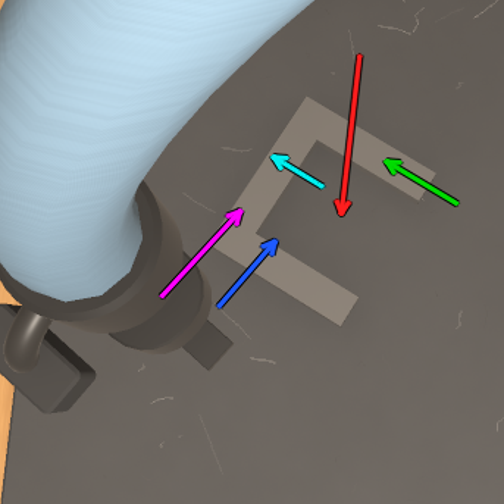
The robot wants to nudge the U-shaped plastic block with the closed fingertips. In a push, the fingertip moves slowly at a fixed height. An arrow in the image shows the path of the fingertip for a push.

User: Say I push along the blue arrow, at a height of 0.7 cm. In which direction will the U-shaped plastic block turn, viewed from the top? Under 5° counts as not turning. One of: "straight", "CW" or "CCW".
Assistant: straight
